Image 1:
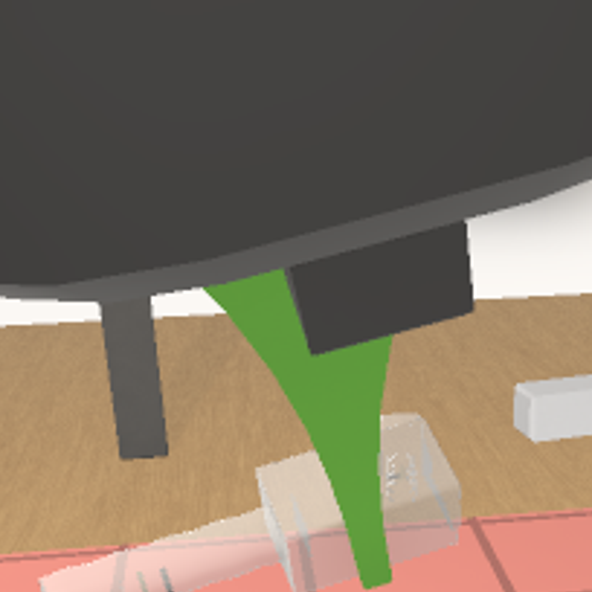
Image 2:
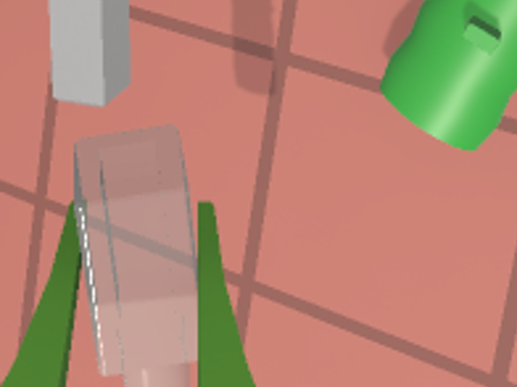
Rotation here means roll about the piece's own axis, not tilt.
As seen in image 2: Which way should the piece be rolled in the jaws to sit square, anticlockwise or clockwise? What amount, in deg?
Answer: Clockwise, 6°
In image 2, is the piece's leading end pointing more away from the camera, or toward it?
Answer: Toward
